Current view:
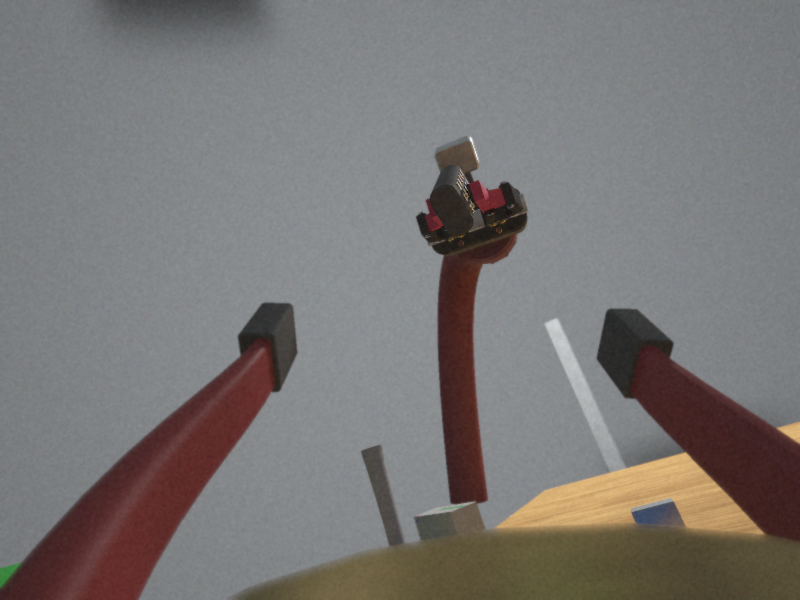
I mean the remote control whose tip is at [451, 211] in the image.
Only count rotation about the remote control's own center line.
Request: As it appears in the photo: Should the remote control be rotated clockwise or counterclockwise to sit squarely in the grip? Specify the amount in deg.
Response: clockwise, 11.5 degrees

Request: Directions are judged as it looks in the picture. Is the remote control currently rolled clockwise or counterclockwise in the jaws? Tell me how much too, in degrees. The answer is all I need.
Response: counterclockwise, 11.5 degrees

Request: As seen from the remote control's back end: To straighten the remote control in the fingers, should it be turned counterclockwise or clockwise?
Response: counterclockwise
